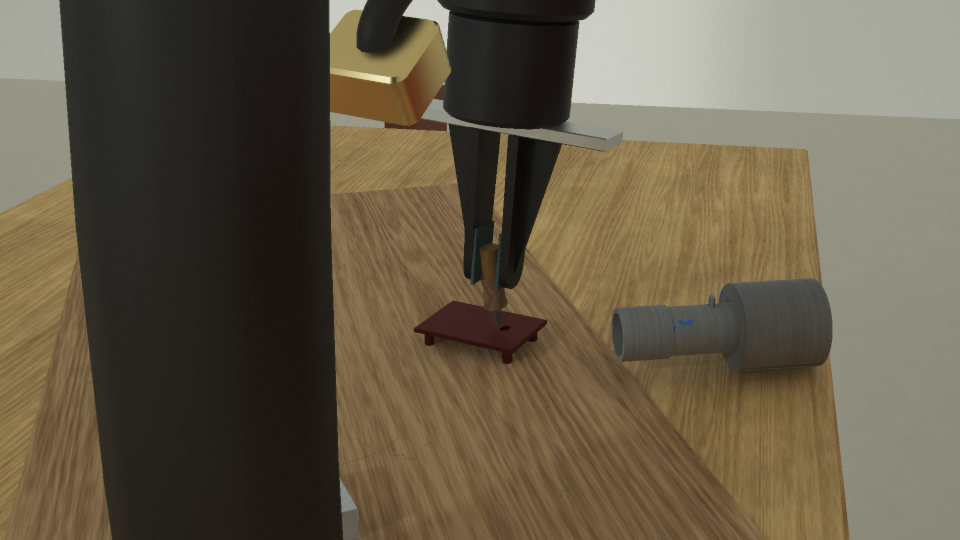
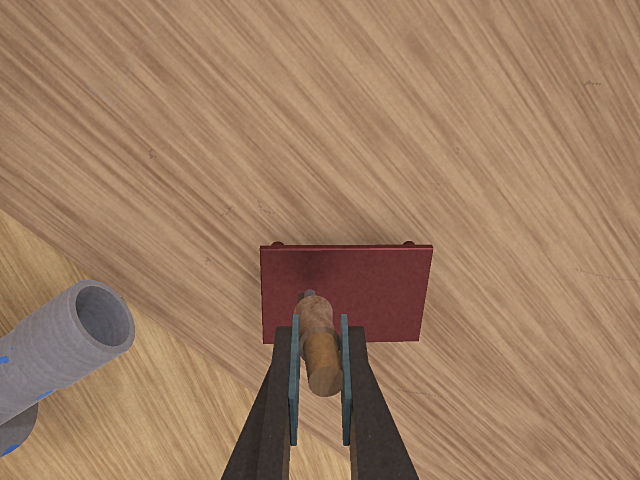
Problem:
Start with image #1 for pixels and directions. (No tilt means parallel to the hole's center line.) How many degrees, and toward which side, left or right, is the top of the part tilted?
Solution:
5 degrees, left
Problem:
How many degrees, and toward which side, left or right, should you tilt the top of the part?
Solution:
5 degrees, right
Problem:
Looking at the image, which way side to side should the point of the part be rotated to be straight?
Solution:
Left
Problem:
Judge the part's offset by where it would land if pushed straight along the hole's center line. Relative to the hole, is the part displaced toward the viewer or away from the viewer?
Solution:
Toward the viewer
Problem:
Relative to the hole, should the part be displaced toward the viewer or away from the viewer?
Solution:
Away from the viewer
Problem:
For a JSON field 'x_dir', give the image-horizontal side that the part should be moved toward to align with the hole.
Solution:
right
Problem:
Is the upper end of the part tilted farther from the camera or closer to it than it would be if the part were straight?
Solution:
closer
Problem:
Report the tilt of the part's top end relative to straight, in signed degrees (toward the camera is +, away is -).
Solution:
+3°
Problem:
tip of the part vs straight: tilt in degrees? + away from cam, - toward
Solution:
+3°
